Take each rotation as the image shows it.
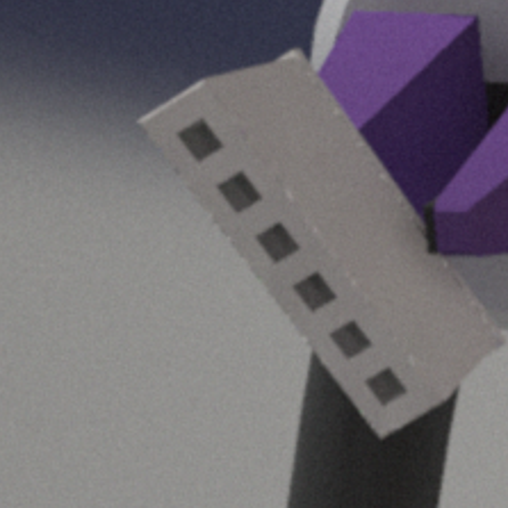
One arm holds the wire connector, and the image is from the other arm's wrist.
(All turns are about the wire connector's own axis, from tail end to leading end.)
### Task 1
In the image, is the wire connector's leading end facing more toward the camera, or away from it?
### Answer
Toward

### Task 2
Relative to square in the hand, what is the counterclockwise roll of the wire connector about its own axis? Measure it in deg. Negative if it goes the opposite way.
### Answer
31
